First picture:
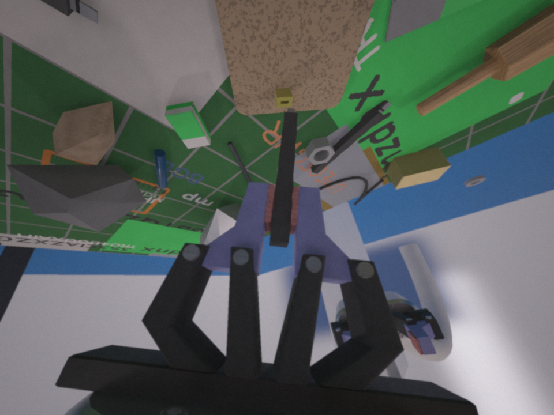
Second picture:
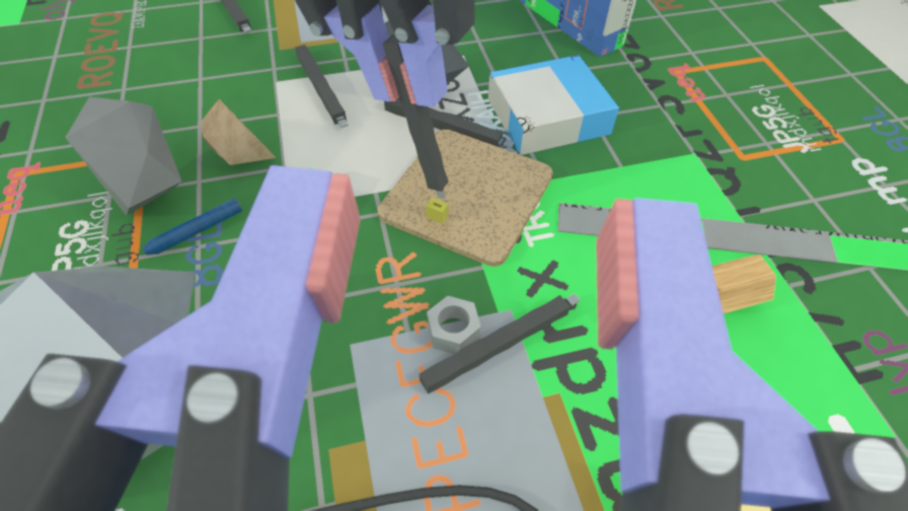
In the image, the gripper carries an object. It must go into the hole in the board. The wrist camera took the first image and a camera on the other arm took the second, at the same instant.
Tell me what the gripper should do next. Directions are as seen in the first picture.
Swing the object's rear end 13° right and 4° away from the camera, pivoting on its tip. Twist it 3° counterclockwise, as seen from its rear end. Shift the object 2.3 mm left and 0.8 mm toward the camera. Then guide it straight in.

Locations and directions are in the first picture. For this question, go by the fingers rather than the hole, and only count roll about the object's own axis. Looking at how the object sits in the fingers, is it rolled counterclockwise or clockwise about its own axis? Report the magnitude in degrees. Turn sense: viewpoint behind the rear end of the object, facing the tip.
Can't tell exactly from this view: probably between 12° clockwise and 23° counterclockwise. I'd look again from closer, or from another side.

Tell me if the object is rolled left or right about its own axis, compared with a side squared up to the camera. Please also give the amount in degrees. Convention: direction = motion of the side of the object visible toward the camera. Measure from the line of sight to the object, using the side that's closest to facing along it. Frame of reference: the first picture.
Can't tell exactly from this view: probably between 20° left and 15° right. A closer look or another angle would help.
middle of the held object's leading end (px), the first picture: [291, 109]
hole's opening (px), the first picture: [284, 102]
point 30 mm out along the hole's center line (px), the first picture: [295, 140]
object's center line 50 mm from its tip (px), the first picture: [284, 186]
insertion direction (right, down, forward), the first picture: [-0.15, -0.88, 0.46]
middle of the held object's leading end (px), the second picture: [441, 197]
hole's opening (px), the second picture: [437, 204]
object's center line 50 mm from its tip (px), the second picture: [412, 100]
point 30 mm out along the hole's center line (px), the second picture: [436, 156]
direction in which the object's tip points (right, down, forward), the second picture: [0.20, 0.66, 0.72]
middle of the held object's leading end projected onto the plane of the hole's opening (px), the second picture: [441, 206]
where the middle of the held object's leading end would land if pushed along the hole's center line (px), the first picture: [289, 102]
